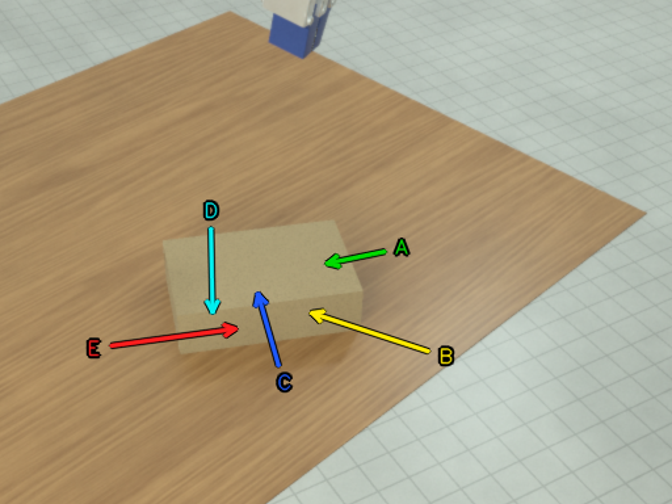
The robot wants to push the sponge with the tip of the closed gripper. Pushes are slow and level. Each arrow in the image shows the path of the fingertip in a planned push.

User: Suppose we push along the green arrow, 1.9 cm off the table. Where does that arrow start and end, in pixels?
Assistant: From (384, 251) to (327, 263)

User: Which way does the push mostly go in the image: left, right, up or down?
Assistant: left

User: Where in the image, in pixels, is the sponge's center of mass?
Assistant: (260, 284)

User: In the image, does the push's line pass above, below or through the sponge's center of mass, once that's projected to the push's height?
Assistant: Through it

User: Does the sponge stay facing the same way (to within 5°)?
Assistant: Yes
